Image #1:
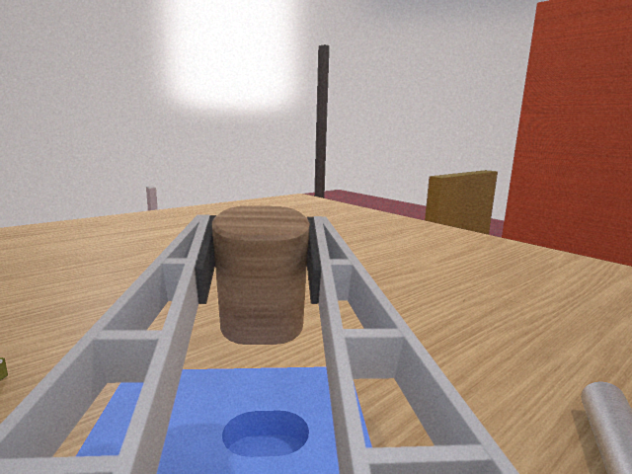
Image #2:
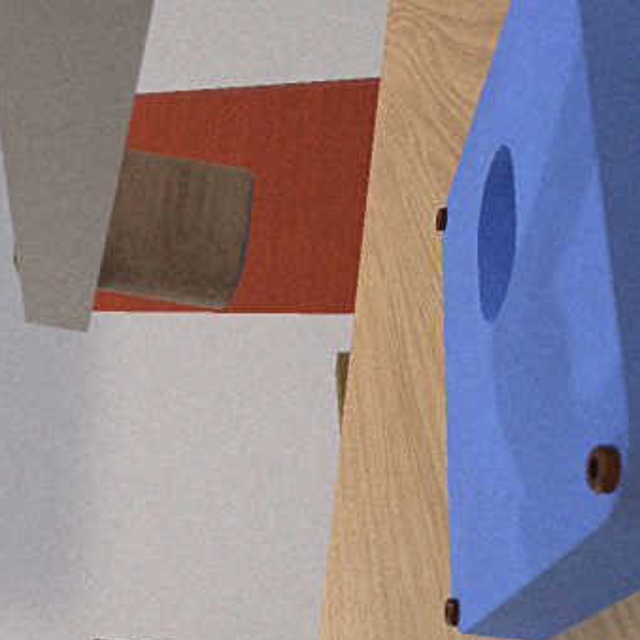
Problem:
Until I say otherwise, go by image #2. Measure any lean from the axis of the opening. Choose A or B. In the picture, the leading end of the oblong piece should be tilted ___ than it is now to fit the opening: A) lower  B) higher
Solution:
B
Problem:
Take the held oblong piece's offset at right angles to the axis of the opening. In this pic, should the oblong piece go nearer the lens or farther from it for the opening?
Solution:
Farther
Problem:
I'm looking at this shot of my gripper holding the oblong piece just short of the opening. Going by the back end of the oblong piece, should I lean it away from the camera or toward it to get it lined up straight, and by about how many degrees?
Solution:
Away from the camera, 12°
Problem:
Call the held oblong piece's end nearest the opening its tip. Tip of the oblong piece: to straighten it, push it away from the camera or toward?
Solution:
Toward
